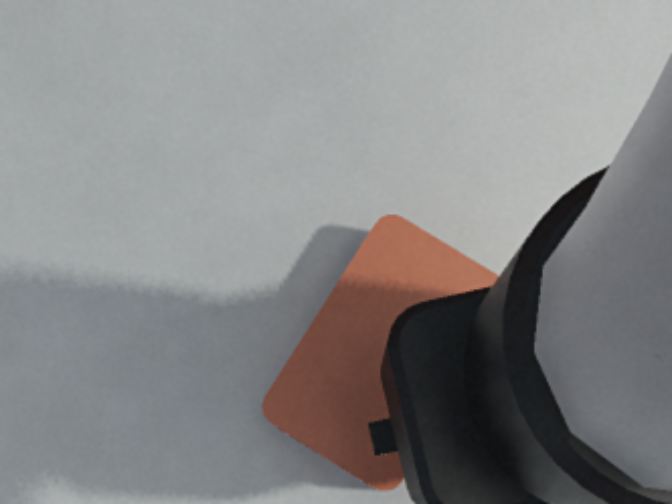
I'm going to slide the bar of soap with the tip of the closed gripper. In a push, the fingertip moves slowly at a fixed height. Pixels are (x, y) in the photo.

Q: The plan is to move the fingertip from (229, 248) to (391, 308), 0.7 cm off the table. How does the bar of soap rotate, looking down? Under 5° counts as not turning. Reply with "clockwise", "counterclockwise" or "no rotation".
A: clockwise

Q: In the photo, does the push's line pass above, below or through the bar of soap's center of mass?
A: Above it

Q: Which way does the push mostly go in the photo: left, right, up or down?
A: right
